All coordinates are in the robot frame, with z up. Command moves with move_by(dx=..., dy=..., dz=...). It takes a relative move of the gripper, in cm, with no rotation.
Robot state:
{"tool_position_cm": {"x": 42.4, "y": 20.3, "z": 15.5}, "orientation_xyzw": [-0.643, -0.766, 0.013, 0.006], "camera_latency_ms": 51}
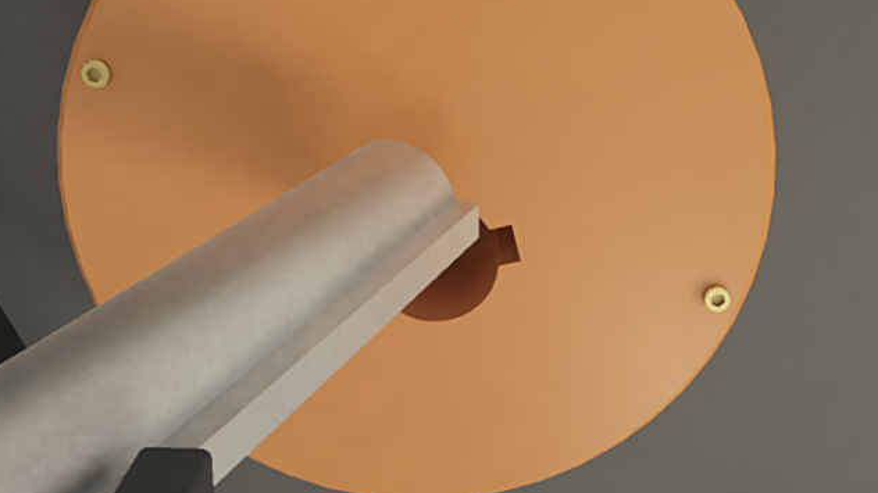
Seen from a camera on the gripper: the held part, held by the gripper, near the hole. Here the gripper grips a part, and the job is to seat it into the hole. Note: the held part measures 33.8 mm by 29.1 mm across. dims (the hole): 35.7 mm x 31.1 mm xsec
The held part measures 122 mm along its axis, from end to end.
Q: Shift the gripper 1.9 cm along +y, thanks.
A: move_by(dx=0.0, dy=1.9, dz=0.0)
